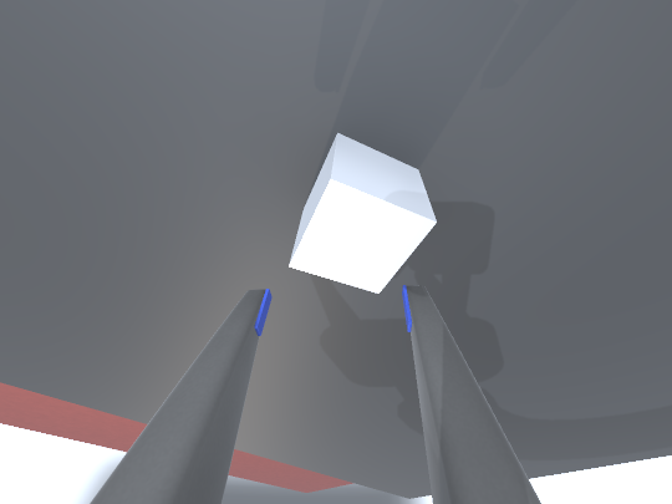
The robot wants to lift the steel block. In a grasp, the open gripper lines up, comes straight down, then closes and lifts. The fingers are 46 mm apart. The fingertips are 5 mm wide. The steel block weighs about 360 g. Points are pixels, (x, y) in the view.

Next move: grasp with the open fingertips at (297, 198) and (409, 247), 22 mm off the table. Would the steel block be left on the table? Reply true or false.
false
